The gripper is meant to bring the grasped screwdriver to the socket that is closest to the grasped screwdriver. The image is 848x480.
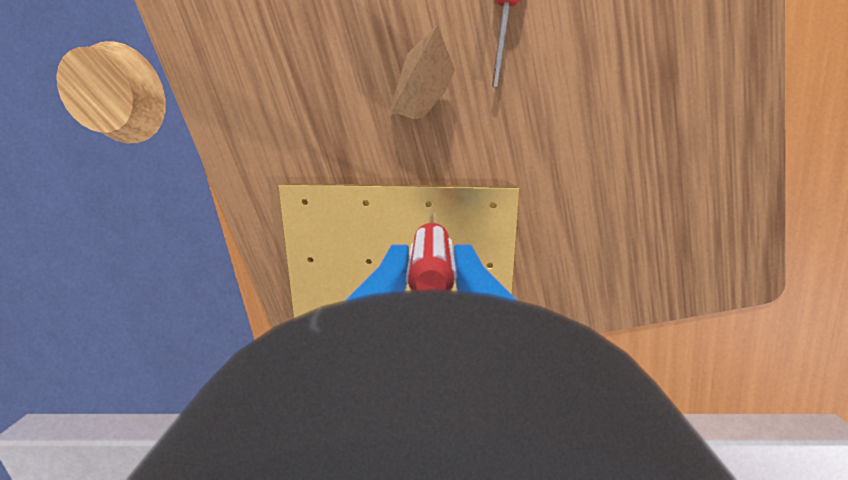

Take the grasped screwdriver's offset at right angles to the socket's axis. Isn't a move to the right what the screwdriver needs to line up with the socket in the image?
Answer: No
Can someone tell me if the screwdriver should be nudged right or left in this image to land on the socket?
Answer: It should be nudged left.
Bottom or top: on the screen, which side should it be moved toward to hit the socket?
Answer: top
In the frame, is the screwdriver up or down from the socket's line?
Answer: It's down from the line in the frame.
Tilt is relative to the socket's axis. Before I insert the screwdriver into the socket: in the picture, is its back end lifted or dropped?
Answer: Dropped
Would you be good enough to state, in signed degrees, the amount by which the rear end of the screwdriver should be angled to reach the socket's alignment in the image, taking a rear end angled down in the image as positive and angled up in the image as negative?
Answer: -3°
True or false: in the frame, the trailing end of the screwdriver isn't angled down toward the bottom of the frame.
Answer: False
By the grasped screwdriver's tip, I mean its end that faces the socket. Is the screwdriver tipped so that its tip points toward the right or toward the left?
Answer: Its tip points toward the left.
